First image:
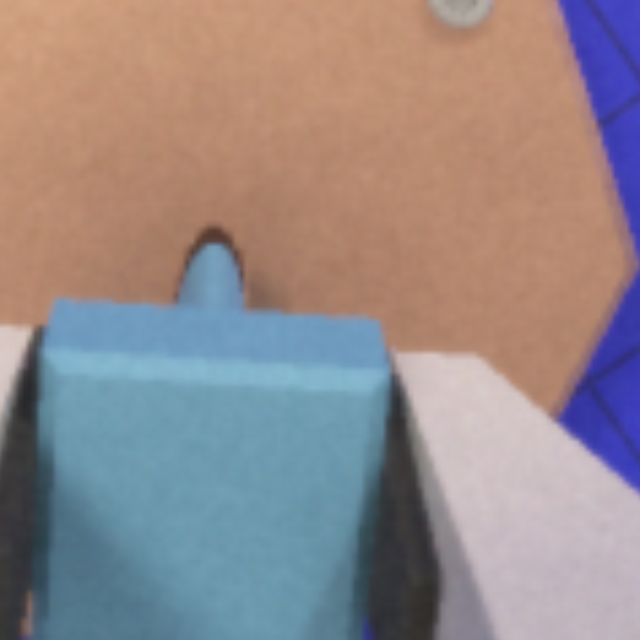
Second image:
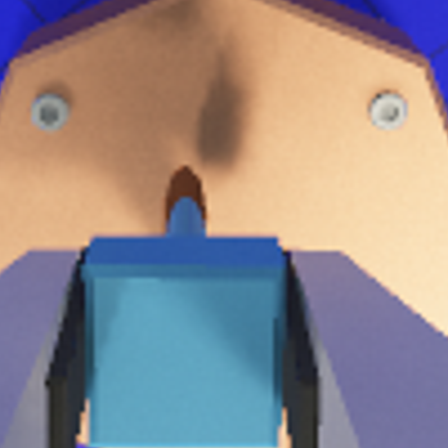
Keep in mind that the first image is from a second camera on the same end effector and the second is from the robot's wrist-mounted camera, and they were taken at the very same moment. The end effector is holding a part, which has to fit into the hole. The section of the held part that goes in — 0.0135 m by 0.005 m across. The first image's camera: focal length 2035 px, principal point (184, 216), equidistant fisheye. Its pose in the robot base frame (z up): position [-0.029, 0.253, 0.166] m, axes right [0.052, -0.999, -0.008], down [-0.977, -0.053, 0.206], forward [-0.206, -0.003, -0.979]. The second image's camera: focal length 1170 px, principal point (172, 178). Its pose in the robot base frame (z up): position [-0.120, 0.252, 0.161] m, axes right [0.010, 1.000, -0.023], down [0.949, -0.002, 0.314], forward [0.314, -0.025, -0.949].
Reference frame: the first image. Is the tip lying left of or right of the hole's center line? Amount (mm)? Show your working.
Tip at (208, 331), hole at (210, 317)
Gap along the axis ≈ 7.9 mm
Pushed straight in, it lands at (208, 303)
Its miss has a component of 2.0 px left
Scale that way ≈ 13.43 px/mm
Offset = 2.0 / 13.43 = 0.1 mm
Final answer: left, 0.1 mm
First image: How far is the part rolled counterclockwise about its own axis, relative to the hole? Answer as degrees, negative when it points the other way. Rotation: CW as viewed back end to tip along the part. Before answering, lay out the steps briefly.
Across its tip, its midline runs from (186, 329) to (230, 332)
Matched to the hole, that would run from (186, 330) to (230, 332)
So it's rolled about 1° clockwise
Final answer: -1
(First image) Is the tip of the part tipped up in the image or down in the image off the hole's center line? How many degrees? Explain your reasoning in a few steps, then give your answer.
Tip at (208, 331)
30 mm back along its center line: (205, 497)
If it were straight, that would be at (210, 469)
The difference has a component of 28.0 px down in the image
At about 16.63 px/mm, that's 28.0 / 16.63 = 1.7 mm
Its back end leans asin(1.7 / 30) = 3° that way, so its tip points up in the image
Final answer: up, 3°
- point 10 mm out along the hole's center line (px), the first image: (210, 353)
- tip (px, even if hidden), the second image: (186, 247)
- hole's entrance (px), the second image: (185, 217)
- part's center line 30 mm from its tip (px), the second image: (184, 344)
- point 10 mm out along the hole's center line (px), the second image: (184, 246)
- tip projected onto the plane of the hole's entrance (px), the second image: (186, 225)
